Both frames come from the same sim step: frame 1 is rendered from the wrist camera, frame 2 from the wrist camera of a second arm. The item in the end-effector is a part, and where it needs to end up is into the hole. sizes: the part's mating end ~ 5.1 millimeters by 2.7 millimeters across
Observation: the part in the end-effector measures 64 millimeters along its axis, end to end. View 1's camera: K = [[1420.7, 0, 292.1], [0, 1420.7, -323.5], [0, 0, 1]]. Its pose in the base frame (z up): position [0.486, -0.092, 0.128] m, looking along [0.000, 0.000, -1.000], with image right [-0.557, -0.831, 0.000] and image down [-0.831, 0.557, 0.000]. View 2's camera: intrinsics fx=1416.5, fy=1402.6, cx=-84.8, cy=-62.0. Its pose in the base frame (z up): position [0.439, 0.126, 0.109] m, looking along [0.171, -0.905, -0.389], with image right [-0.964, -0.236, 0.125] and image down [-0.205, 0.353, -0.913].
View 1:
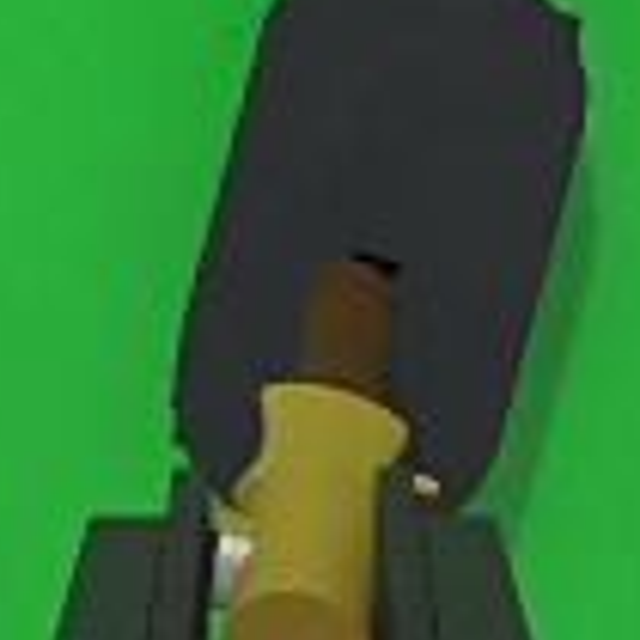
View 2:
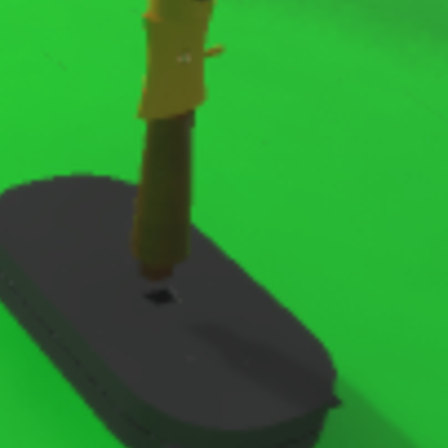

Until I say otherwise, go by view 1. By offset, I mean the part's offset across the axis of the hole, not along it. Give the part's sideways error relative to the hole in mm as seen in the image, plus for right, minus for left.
-2.2 mm
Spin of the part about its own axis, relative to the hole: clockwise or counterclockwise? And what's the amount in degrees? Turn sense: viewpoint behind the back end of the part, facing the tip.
Can't tell exactly from this view: probably between 19 degrees clockwise and 12 degrees counterclockwise. I'd look again from closer, or from another side.
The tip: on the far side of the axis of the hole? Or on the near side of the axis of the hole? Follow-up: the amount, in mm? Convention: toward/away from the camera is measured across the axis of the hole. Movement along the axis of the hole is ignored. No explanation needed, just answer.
0.5 mm to the near side
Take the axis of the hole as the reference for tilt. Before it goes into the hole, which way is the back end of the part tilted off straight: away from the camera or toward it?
The back end is tilted 5° toward the camera.
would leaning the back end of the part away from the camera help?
yes
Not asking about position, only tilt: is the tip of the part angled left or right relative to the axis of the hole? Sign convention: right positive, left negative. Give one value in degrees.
5
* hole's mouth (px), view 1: (373, 271)
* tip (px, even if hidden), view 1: (354, 289)
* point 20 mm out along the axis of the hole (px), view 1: (386, 362)
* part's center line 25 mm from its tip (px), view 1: (338, 390)
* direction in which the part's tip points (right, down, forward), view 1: [0.10, 0.08, 0.99]
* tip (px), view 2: (157, 275)
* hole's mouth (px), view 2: (162, 296)
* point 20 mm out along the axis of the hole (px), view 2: (187, 189)
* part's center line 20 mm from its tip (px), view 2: (166, 165)
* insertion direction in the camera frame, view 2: [-0.12, 0.91, 0.39]
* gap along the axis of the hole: 4.9 mm
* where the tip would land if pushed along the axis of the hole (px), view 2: (151, 300)
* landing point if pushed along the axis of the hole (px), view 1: (352, 269)
